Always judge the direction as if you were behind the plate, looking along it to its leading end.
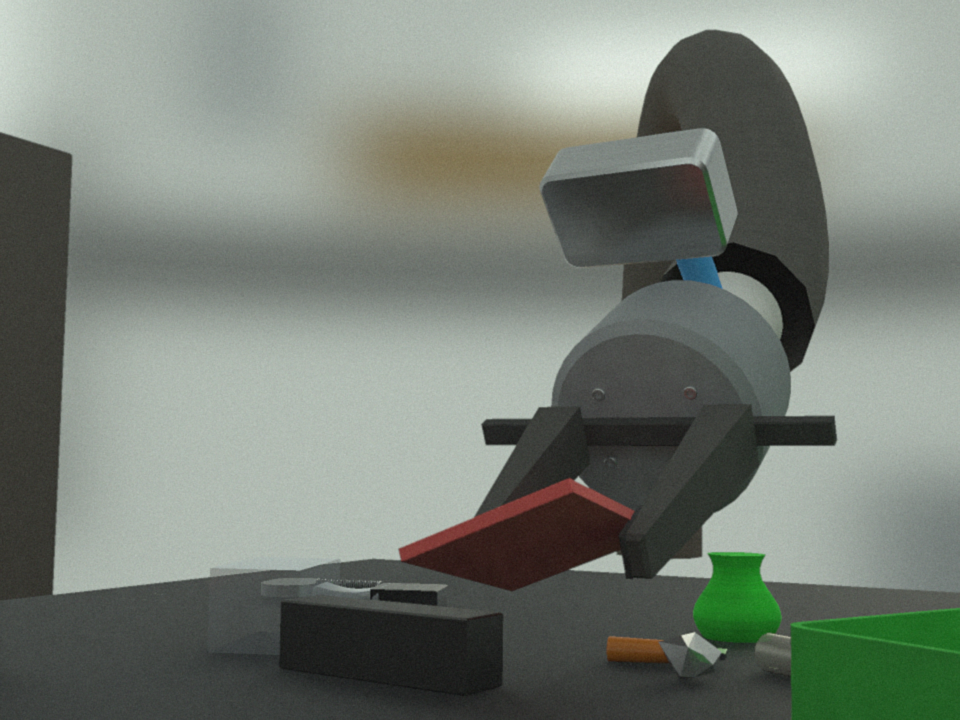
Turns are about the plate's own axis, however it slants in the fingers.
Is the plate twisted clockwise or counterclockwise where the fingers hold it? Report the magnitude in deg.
clockwise, 22°
